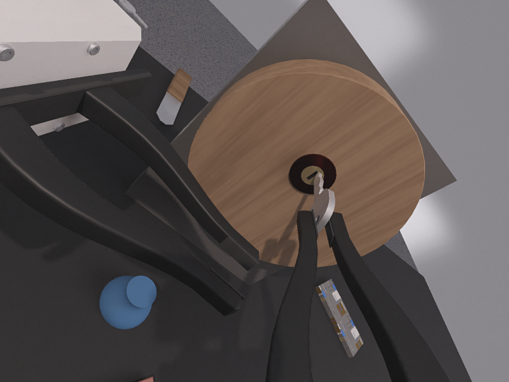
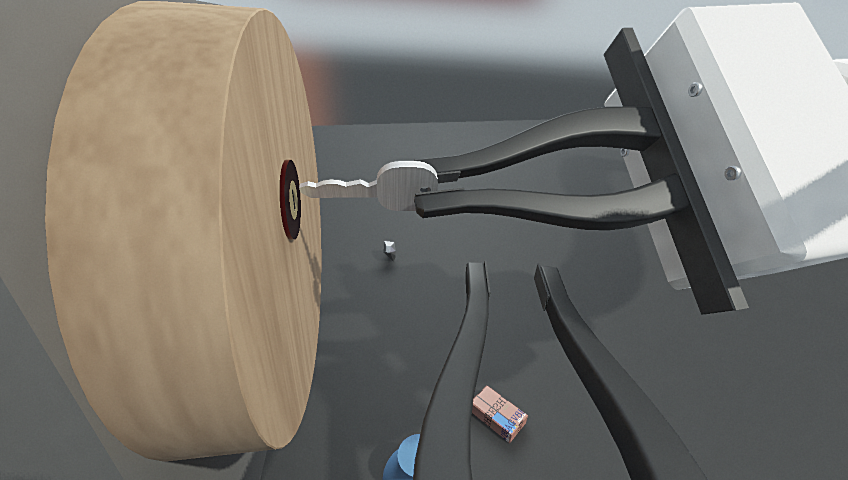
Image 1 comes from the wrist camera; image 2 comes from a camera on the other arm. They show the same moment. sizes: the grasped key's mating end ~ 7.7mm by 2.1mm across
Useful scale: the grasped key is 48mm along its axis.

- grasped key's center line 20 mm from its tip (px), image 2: [358, 187]
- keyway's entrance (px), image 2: [293, 200]
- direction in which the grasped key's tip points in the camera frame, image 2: [-0.99, 0.02, -0.10]
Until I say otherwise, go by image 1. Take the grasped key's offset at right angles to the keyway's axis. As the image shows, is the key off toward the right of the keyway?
Yes
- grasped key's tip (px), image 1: [318, 174]
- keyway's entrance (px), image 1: [312, 175]
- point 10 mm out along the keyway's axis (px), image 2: [322, 199]
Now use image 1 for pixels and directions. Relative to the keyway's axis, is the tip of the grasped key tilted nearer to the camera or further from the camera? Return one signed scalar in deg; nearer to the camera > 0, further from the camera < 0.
-3.1
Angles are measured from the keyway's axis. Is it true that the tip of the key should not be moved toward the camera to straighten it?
No
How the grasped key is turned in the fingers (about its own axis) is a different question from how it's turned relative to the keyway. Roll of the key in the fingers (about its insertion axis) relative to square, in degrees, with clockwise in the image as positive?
21.1°
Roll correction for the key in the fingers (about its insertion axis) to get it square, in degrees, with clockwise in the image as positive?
-21.1°
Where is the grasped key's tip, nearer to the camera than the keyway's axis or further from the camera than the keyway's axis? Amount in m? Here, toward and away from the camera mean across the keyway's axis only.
0.0026 m nearer
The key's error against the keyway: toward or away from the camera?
Toward
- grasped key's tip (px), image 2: [300, 188]
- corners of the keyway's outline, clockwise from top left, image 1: [306, 177], [316, 170], [319, 173], [308, 180]
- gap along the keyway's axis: 0.0027 m
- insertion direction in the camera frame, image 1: [0.14, -0.58, 0.80]
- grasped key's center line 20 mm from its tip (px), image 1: [319, 192]
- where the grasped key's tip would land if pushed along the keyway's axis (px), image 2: [292, 188]
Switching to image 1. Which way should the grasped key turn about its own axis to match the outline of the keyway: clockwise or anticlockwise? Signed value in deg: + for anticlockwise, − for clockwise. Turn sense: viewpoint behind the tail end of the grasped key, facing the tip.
-22.4
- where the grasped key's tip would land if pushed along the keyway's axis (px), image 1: [318, 171]
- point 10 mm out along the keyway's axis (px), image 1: [312, 184]
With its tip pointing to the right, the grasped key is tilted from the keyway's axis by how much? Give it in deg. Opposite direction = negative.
0.8
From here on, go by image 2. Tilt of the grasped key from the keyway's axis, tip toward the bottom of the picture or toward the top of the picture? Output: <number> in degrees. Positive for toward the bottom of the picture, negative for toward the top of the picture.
0.0
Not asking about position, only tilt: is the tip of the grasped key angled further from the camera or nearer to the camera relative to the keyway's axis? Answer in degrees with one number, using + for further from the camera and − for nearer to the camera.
3.2
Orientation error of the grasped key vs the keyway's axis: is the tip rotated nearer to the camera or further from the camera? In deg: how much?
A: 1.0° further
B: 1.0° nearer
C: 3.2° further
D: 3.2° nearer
C
